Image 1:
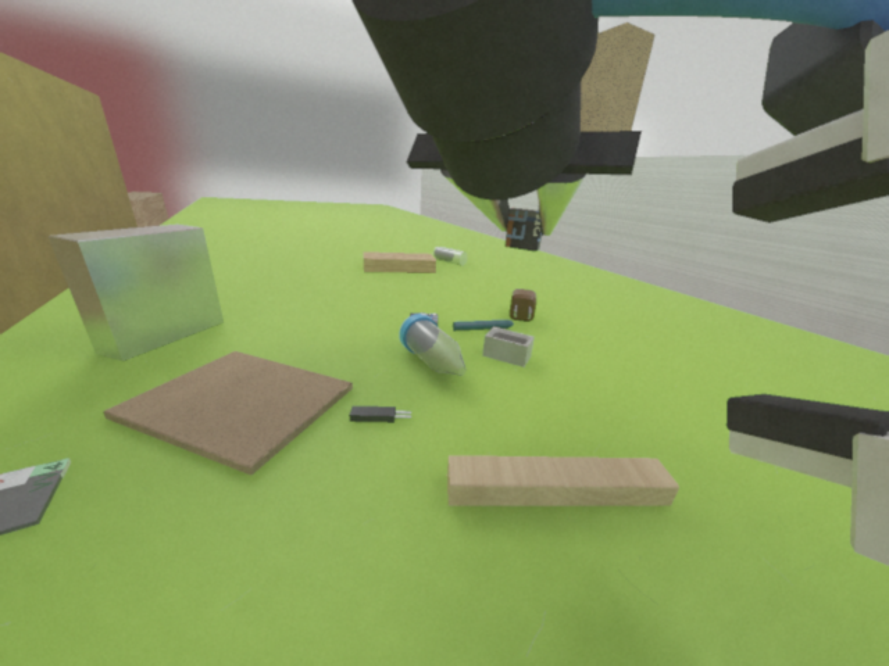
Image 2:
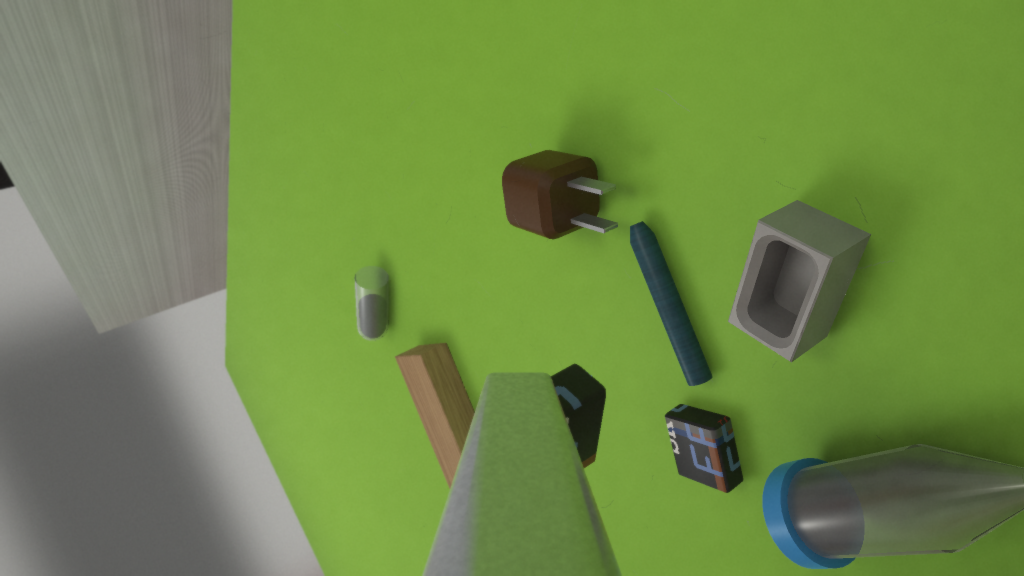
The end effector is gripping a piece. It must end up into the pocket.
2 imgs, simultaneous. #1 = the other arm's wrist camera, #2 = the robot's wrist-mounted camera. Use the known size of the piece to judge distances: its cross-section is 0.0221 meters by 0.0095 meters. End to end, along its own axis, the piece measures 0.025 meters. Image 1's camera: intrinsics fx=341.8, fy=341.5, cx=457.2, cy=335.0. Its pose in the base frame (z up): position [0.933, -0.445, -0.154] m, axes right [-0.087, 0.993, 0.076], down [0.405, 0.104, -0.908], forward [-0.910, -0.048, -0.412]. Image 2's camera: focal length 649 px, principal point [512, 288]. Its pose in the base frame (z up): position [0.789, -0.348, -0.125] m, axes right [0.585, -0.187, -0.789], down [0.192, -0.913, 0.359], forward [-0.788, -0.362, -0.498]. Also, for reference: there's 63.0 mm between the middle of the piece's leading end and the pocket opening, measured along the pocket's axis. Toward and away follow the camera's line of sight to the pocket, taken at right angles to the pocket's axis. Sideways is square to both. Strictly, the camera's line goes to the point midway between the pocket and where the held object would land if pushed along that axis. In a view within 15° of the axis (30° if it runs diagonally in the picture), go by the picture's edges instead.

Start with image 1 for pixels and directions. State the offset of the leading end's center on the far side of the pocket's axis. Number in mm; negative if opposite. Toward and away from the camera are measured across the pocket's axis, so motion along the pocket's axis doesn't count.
0.2
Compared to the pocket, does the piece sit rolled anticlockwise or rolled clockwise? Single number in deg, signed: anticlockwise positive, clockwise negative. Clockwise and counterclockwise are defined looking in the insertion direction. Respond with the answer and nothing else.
0
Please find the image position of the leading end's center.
[521, 248]
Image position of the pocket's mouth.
[509, 336]
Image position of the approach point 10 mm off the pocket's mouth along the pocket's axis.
[511, 323]
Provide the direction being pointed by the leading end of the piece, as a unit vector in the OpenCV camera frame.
[-0.08, 0.91, 0.41]
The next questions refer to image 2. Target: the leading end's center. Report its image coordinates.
[586, 412]
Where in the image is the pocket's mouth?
[774, 293]
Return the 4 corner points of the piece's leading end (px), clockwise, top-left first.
[577, 363], [606, 388], [594, 459], [568, 433]
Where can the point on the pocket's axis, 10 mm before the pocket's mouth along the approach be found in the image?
[749, 308]
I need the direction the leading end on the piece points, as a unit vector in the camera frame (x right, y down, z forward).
[0.79, -0.35, 0.50]
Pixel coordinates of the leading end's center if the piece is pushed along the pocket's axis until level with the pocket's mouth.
[773, 296]
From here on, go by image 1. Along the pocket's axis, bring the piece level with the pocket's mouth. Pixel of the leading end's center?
[508, 335]
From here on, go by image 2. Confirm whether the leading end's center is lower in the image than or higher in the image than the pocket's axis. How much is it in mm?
Lower, 0.5 mm
